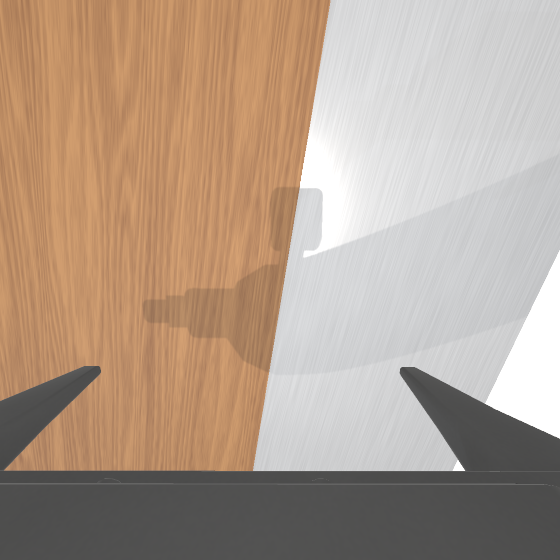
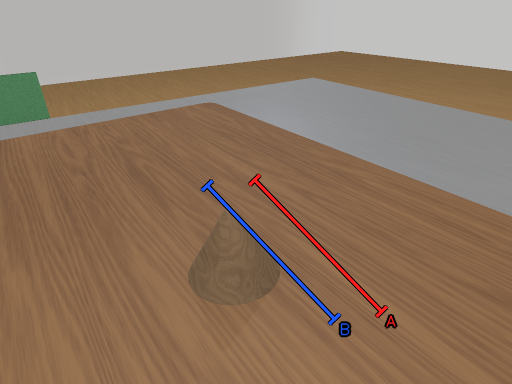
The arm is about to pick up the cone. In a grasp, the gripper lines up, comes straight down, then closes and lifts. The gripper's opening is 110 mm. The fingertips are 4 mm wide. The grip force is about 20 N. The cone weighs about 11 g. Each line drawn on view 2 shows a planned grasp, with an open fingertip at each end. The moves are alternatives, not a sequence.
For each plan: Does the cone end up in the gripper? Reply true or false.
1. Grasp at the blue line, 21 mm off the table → false
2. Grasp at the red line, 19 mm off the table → false
